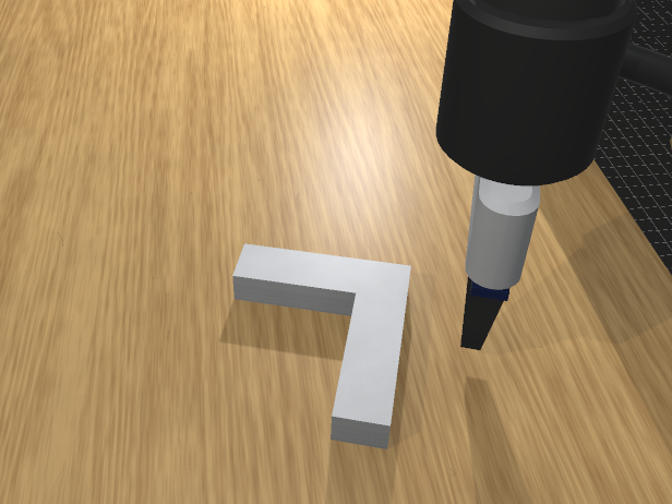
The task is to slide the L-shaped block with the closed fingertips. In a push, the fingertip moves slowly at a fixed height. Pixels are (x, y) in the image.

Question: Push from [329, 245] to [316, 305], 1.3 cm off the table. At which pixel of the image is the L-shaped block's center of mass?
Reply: [342, 318]

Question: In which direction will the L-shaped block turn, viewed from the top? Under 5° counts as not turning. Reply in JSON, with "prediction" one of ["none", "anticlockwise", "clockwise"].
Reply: {"prediction": "anticlockwise"}
